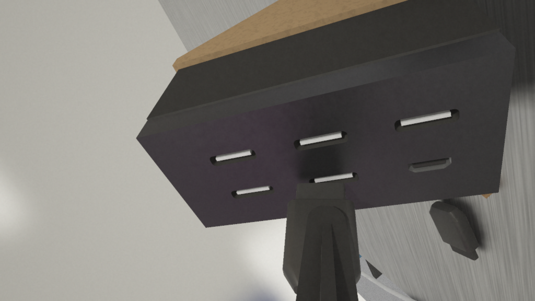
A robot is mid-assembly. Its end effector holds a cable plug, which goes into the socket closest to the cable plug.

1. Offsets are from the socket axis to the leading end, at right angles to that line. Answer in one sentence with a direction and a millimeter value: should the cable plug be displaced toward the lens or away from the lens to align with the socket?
It should be displaced 1 mm toward the lens.

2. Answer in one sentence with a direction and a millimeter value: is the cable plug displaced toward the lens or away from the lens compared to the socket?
It is displaced 1 mm away from the lens.

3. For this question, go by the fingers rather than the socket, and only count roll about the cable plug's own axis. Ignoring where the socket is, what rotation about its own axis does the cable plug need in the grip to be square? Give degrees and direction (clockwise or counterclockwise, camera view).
4.2° clockwise

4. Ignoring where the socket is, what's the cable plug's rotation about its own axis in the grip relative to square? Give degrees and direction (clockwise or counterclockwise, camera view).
4.2° counterclockwise

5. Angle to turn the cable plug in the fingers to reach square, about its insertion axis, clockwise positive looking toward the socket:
+4.2°

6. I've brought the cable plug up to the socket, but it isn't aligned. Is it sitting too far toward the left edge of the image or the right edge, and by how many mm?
The left edge, 5 mm

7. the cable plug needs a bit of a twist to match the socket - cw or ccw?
ccw

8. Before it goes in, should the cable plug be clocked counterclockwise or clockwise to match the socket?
counterclockwise

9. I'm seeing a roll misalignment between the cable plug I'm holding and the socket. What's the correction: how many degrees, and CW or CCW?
12.6° CCW
